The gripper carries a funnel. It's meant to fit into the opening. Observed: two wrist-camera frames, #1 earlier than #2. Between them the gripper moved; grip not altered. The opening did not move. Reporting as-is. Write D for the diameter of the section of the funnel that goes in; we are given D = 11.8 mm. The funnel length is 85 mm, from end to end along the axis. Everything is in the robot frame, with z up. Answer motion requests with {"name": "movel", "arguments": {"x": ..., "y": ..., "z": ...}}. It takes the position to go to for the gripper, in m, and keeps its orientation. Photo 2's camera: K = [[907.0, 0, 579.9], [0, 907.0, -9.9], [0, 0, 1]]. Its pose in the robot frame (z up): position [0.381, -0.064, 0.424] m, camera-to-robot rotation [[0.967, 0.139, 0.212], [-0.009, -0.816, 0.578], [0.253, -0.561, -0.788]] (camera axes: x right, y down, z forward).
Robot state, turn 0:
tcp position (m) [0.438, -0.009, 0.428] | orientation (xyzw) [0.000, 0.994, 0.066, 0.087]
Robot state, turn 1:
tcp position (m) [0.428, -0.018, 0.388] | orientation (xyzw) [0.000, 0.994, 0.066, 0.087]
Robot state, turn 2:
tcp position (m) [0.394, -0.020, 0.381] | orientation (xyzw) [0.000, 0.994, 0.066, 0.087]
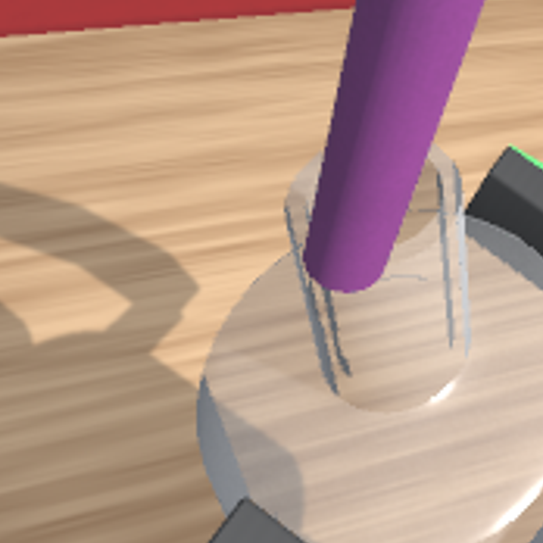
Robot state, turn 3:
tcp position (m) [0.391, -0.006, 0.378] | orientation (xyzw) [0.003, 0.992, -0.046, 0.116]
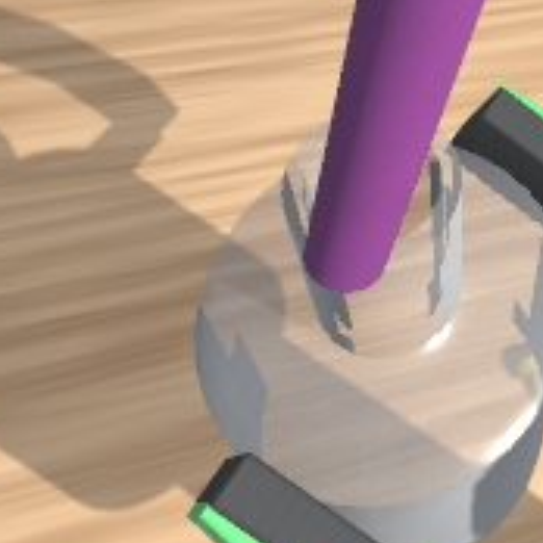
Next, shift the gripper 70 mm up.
{"name": "movel", "arguments": {"x": 0.391, "y": -0.006, "z": 0.448}}
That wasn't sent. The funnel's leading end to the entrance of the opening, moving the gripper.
{"name": "movel", "arguments": {"x": 0.393, "y": 0.005, "z": 0.376}}
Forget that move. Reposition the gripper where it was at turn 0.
{"name": "movel", "arguments": {"x": 0.438, "y": -0.009, "z": 0.428}}
